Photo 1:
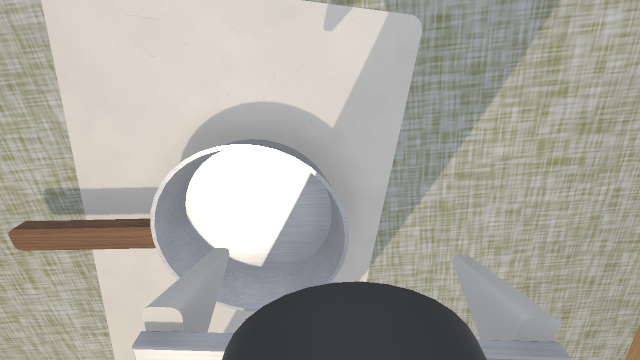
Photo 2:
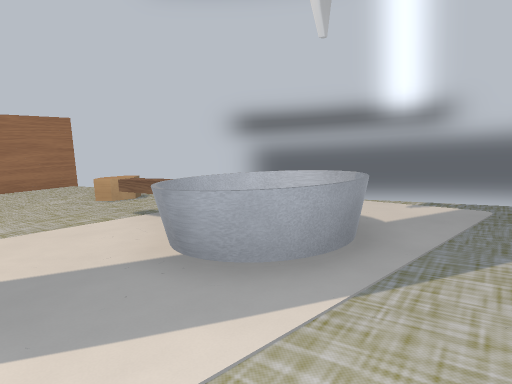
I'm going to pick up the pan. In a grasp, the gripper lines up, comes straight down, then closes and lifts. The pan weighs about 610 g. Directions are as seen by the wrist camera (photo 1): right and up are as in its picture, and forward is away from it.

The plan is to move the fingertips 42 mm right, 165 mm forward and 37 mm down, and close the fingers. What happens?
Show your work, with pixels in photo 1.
Open fingertips: (323, 252) and (425, 255)
Their height above the table: 27 mm
Way in: clear.
The fingers overlap it by 18 mm from their tips.
Width at the pads: 8 mm
Once gripped, the pads press on it about 15° from head-on.
Weight: about 610 g
Center of mass: (247, 220), 88 mm horizontally from the middle of where it's gripped
That's more twist than the pads can resist.
Answer: It swings in the fingers, since they grip too far from its center of mass.

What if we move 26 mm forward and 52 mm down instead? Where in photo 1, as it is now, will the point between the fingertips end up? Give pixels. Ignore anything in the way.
(337, 347)

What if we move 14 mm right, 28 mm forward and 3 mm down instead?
(365, 248)

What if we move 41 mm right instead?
(437, 255)

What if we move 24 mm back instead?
(345, 270)
